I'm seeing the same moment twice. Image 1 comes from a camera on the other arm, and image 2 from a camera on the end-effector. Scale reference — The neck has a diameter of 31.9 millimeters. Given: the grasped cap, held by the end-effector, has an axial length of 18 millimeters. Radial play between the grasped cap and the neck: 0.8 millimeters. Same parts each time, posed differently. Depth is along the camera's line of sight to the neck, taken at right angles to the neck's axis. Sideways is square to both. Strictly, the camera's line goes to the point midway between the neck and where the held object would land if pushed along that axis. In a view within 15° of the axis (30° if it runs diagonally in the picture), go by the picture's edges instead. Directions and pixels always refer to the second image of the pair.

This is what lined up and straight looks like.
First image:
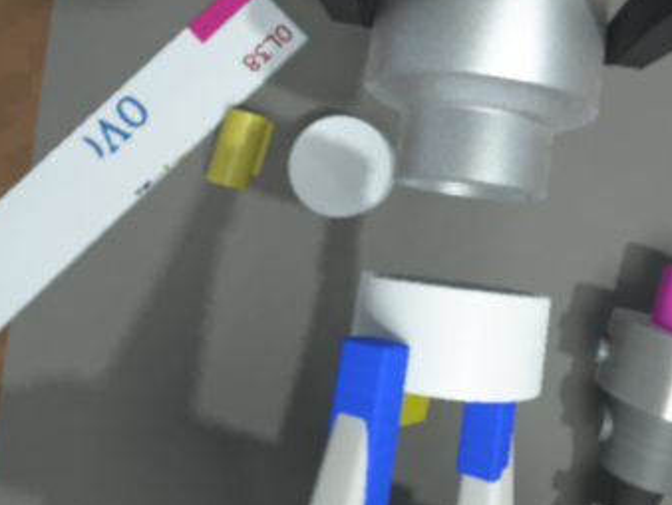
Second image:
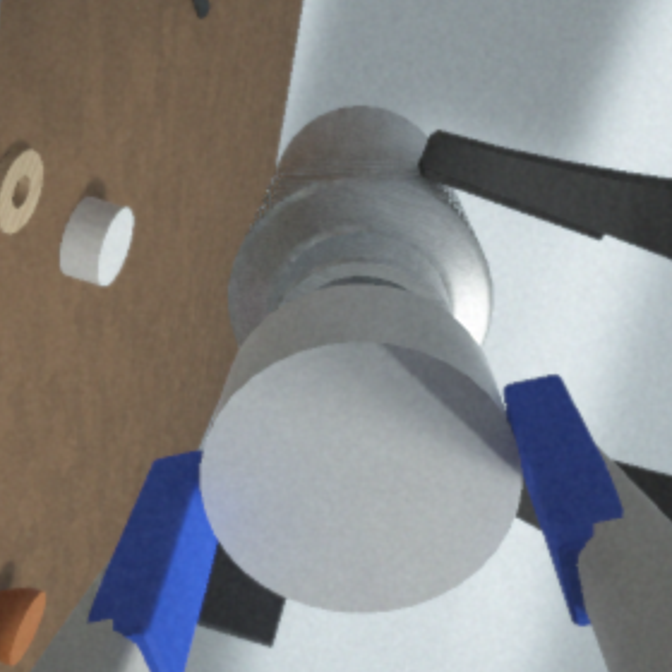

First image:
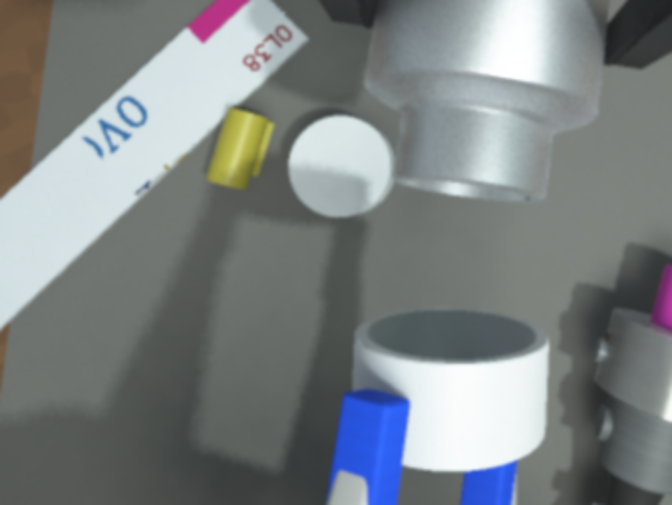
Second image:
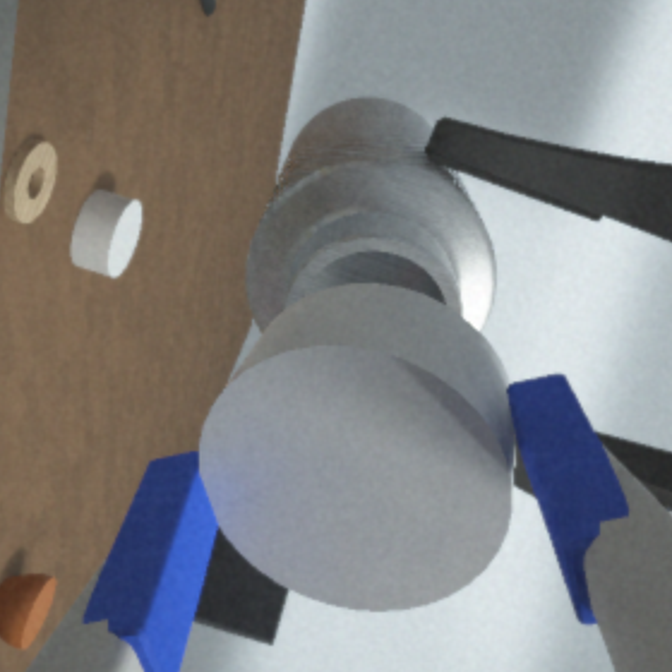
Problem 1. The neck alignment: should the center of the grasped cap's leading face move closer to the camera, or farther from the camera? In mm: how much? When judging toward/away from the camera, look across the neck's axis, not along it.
1 mm closer
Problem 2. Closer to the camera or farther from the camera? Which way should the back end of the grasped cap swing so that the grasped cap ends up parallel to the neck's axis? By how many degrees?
2 deg closer
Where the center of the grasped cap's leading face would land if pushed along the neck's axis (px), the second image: [373, 326]

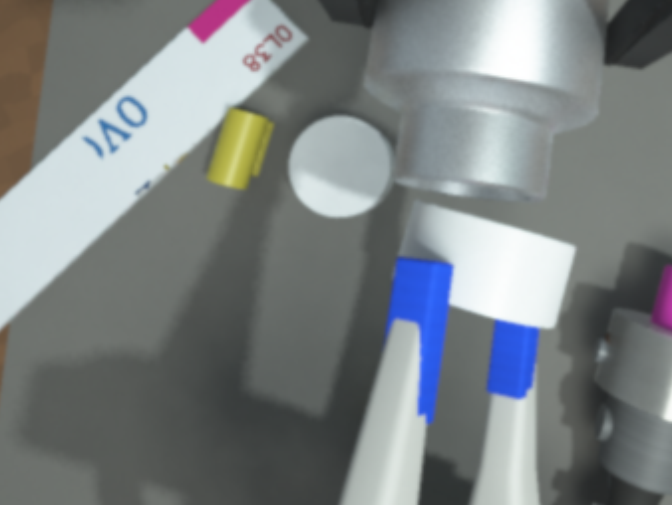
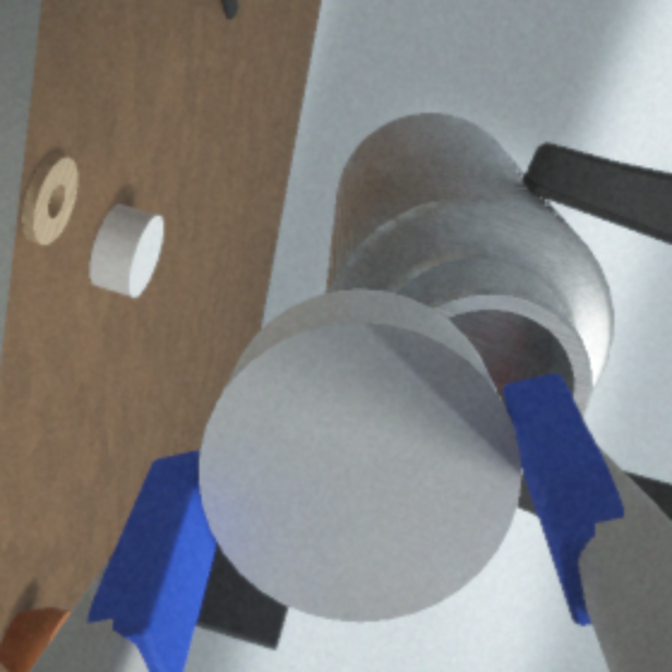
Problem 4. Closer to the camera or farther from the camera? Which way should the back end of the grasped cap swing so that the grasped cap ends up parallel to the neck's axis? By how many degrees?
9 deg farther
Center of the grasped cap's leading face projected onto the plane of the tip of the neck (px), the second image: [360, 403]

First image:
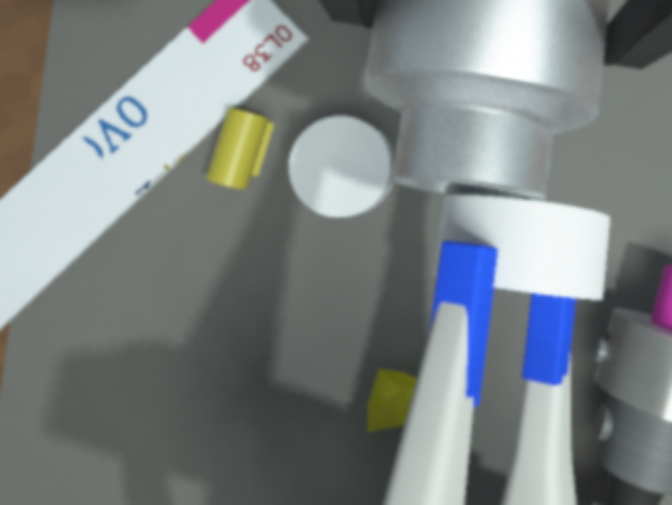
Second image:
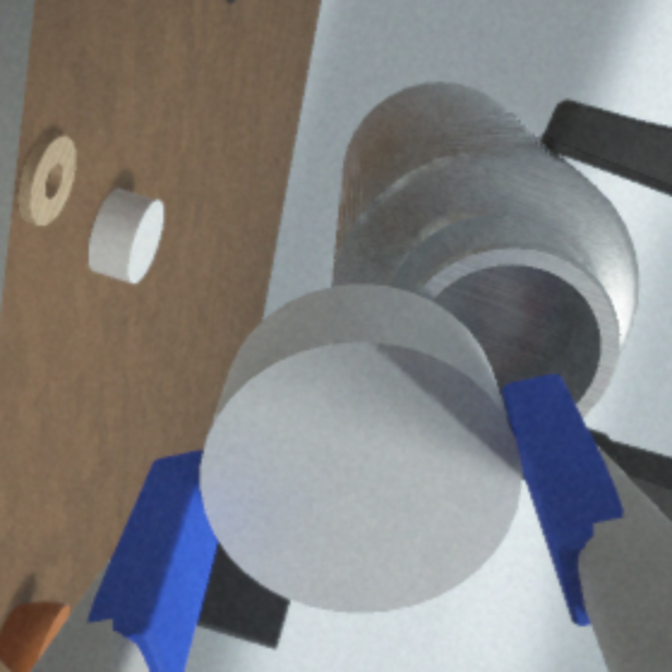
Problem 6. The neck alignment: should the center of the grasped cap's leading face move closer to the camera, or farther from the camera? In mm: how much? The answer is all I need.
5 mm closer
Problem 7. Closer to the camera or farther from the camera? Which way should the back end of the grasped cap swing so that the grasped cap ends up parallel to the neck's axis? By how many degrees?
0 deg
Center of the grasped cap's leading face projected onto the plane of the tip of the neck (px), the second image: [360, 408]

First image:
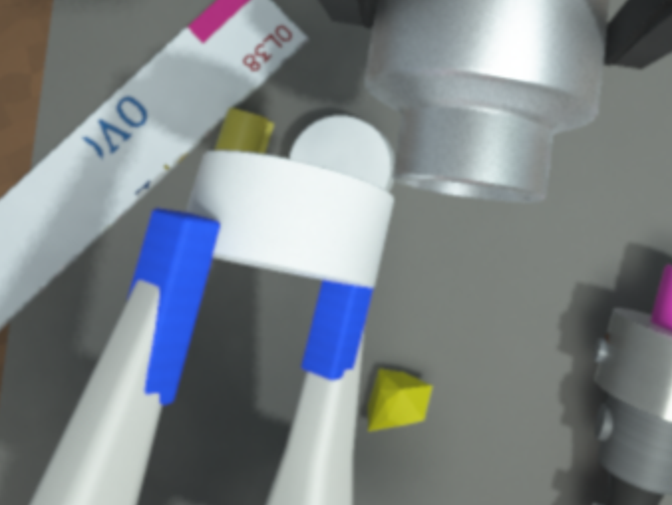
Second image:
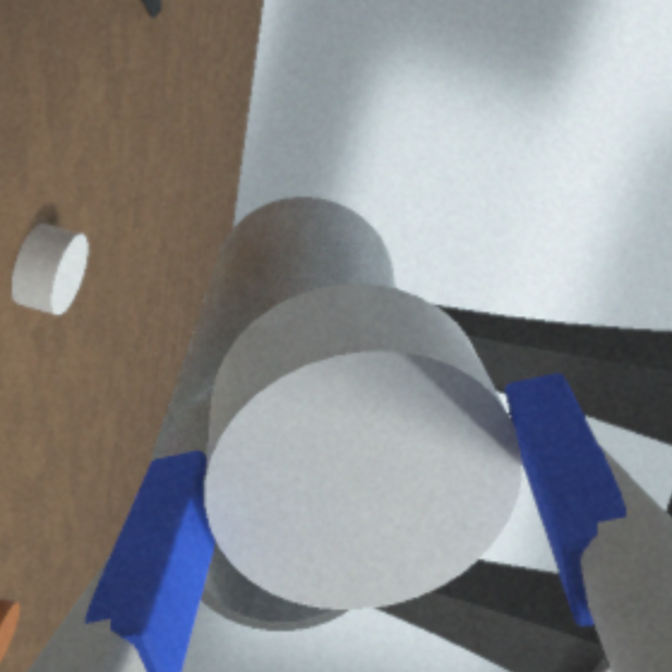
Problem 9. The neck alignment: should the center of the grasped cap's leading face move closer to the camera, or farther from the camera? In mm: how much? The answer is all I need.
33 mm farther
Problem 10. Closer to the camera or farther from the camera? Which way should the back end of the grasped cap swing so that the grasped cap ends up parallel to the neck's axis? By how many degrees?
2 deg farther
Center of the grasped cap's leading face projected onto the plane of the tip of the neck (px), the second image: [349, 397]

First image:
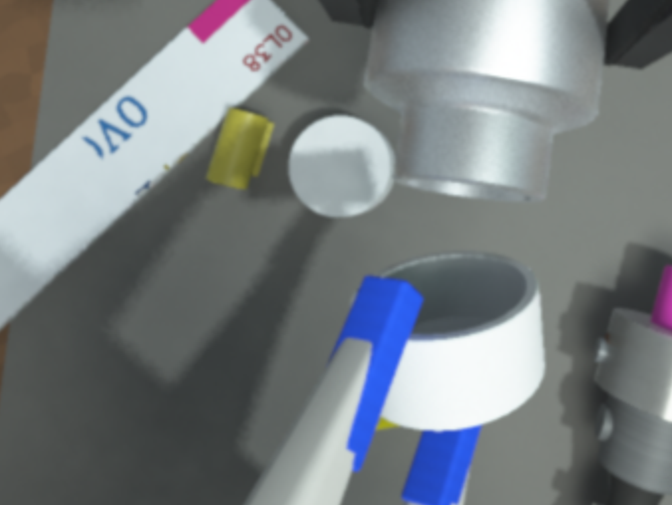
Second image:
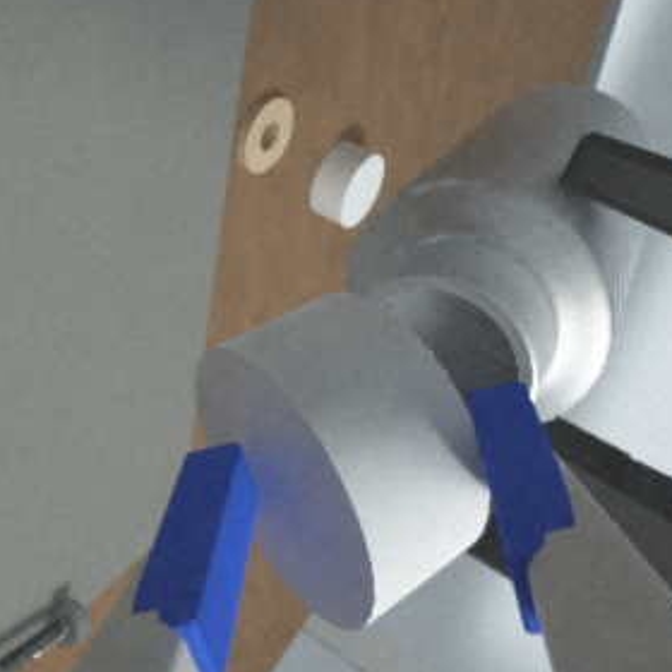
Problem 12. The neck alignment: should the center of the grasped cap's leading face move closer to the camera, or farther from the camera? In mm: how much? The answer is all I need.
2 mm farther
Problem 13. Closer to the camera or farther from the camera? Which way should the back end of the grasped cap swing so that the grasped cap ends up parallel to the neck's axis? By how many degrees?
18 deg closer
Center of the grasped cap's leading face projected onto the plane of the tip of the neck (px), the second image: [434, 351]
